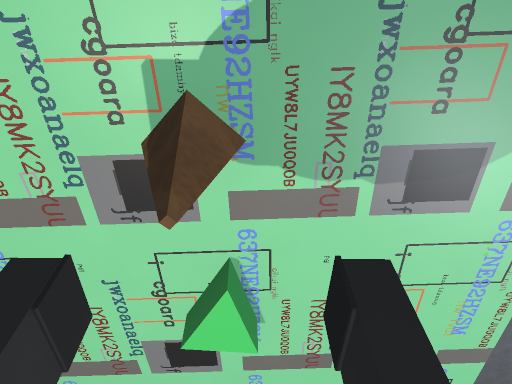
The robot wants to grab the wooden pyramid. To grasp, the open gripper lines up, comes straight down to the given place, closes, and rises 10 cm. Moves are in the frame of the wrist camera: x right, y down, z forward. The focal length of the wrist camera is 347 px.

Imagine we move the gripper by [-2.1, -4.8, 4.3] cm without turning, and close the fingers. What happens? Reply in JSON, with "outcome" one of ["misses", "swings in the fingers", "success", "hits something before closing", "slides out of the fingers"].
{"outcome": "slides out of the fingers"}
